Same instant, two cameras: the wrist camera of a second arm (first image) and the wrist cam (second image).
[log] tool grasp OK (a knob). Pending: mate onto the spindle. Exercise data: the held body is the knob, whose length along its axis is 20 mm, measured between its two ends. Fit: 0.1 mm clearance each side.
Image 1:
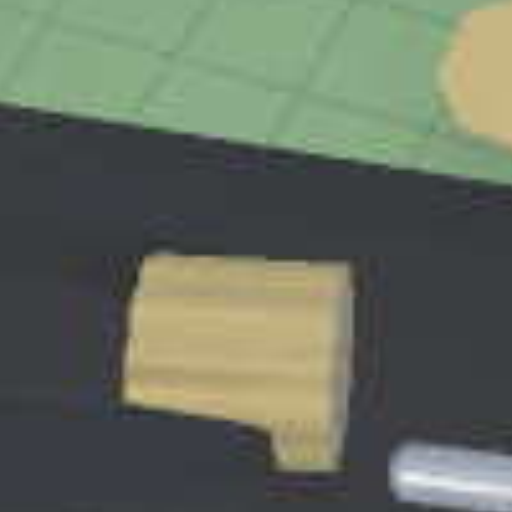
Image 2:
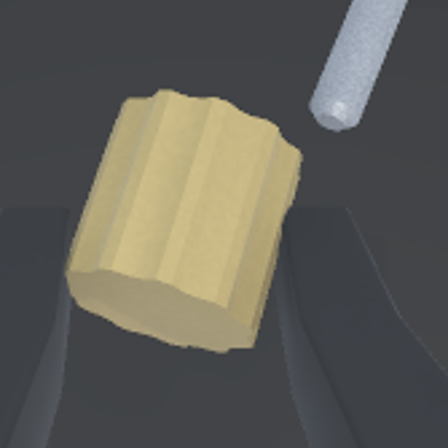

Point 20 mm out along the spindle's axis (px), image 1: (198, 443)
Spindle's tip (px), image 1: (392, 469)
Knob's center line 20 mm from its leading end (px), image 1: (148, 357)
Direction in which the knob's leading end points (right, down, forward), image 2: [0.29, -0.89, 0.36]
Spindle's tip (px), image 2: (330, 122)
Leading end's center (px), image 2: (208, 144)
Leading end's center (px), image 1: (341, 368)
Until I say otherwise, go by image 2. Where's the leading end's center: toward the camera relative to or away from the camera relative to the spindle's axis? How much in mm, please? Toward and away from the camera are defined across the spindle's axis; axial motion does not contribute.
Away, 1 mm
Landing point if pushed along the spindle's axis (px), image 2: (234, 86)
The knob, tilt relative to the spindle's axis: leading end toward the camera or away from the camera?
Away
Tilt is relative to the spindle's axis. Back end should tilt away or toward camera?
away
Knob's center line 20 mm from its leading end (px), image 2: (156, 310)
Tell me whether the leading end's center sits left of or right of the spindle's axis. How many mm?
Left, 12 mm
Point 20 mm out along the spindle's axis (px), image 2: (265, 280)
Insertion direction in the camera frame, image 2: [0.40, -0.86, 0.31]
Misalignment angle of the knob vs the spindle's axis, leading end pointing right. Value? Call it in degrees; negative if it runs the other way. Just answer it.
-6
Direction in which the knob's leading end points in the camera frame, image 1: [1.00, 0.06, 0.02]
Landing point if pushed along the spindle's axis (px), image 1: (415, 378)
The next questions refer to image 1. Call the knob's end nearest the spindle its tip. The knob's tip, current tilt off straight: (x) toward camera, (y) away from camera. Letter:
y
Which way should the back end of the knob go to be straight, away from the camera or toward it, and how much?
Away from the camera, 5 degrees.
